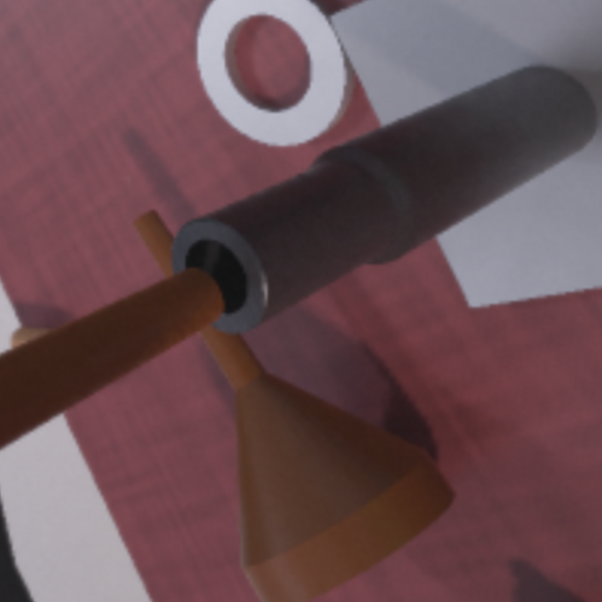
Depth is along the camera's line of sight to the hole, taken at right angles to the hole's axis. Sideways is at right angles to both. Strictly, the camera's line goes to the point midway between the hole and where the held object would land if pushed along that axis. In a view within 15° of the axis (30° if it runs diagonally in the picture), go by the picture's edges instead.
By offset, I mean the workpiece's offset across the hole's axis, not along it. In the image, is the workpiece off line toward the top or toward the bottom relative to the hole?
Toward the bottom
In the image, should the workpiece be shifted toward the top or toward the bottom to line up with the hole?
Toward the top
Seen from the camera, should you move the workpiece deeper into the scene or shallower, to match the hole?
Shallower
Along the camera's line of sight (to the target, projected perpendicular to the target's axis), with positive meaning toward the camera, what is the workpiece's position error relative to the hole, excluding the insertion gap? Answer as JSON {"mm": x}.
{"mm": -1.5}
